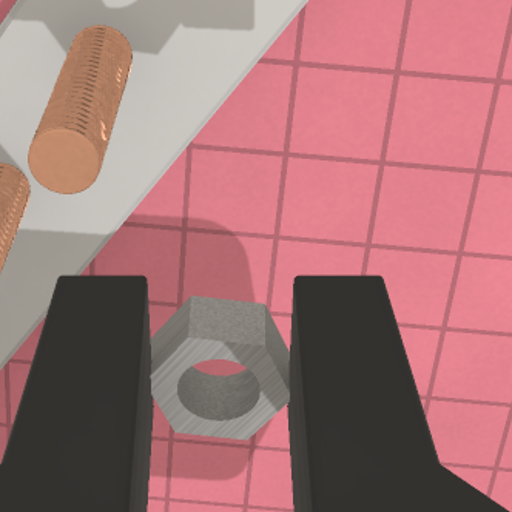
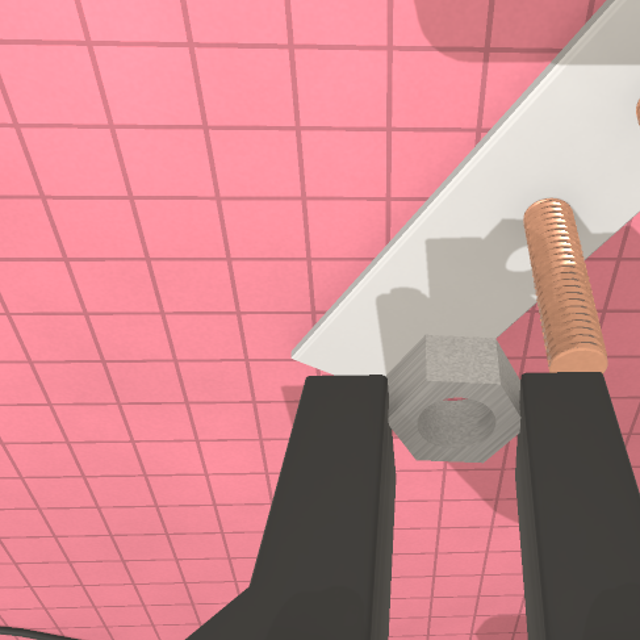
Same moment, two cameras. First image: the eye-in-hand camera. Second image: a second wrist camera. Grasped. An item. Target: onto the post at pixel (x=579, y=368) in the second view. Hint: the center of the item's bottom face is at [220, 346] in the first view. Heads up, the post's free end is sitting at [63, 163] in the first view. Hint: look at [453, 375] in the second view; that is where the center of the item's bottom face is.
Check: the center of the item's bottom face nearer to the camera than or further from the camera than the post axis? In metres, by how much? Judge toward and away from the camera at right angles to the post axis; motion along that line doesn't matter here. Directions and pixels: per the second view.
nearer, 0.017 m

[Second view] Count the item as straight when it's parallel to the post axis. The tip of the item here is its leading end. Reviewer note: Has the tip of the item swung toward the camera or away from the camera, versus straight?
The tip has swung 5° away from the camera.

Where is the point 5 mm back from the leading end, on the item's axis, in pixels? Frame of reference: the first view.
[219, 378]

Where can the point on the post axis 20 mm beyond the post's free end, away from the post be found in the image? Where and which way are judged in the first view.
[28, 263]

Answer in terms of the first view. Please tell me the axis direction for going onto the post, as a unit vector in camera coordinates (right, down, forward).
[0.05, -0.56, 0.83]

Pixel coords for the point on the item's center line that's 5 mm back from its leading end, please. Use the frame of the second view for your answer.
[455, 410]

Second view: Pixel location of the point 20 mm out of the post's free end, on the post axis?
[606, 502]

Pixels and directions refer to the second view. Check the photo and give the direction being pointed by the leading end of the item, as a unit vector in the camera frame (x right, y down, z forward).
[-0.03, -0.68, 0.73]

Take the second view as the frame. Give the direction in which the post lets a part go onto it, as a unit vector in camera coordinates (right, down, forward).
[-0.05, -0.74, 0.68]

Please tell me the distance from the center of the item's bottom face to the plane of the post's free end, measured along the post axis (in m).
0.012 m

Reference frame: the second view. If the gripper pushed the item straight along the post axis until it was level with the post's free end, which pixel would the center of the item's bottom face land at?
[447, 298]

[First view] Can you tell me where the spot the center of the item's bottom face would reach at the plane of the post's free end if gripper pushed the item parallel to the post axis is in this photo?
[226, 284]
